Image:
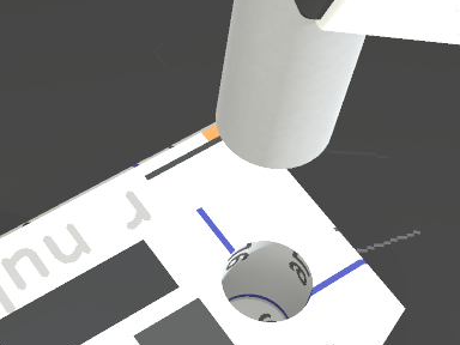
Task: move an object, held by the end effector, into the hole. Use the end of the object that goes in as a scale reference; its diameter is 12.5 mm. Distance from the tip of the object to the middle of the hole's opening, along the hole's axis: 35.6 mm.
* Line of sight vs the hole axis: 29°
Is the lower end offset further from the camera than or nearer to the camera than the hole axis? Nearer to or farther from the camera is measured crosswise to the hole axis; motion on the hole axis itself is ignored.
Nearer
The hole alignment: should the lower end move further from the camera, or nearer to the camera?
Further
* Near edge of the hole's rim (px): (256, 320)
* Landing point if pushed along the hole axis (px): (233, 280)
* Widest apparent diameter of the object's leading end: 93 px
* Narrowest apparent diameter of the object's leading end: 74 px
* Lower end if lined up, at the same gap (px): (315, 127)
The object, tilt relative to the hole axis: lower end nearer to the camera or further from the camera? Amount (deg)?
0°
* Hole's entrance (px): (267, 280)
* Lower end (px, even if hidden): (272, 127)
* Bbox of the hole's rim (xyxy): [221, 240, 312, 322]
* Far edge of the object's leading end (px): (282, 92)
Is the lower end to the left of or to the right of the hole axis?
Left
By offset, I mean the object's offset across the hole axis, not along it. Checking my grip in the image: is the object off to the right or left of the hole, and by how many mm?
Left, 4.5 mm
